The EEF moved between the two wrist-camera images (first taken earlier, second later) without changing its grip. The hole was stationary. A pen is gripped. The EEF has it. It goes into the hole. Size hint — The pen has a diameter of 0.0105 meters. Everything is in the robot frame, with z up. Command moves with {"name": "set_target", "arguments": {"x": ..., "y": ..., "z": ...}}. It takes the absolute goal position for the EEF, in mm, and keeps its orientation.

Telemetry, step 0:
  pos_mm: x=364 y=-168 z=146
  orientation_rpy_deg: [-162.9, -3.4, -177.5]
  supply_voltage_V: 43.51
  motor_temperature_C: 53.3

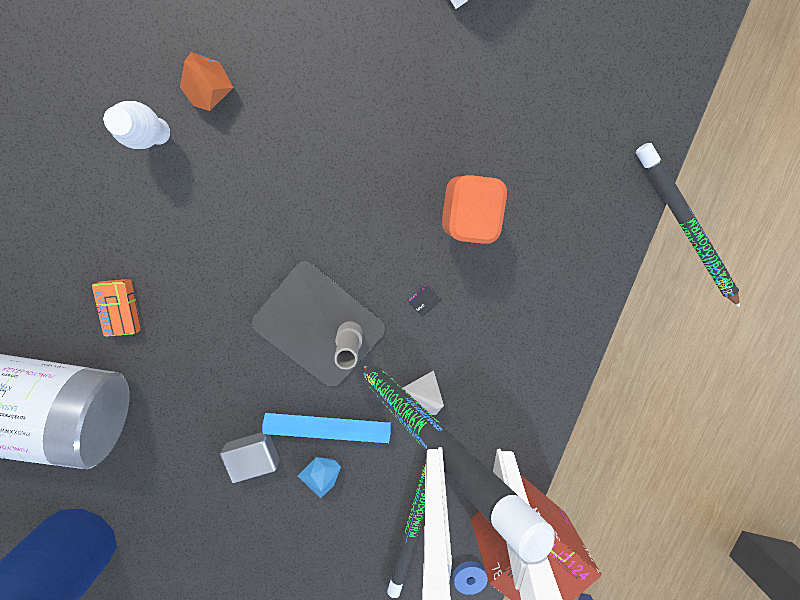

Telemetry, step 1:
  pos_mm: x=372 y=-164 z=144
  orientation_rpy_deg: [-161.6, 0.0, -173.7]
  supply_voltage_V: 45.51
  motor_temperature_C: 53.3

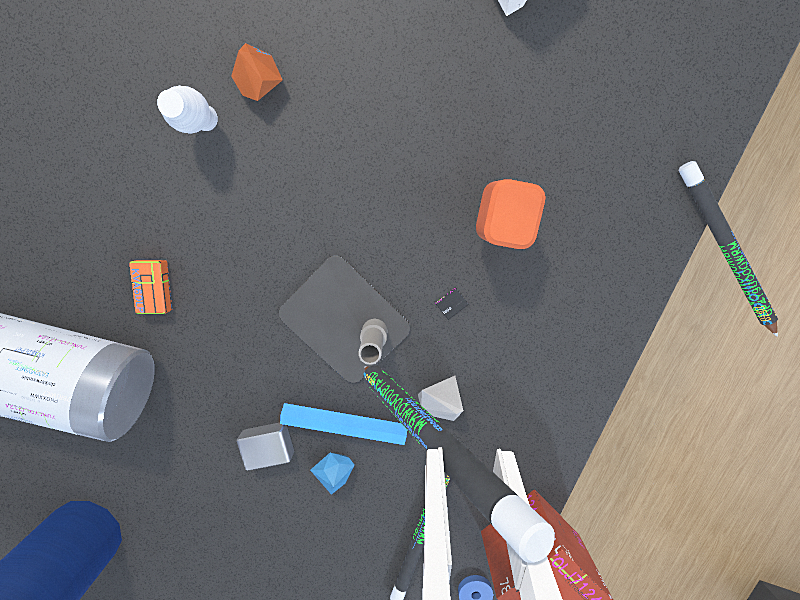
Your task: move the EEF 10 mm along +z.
{"name": "set_target", "arguments": {"x": 372, "y": -164, "z": 154}}

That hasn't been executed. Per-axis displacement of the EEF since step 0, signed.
x=8 y=4 z=-2
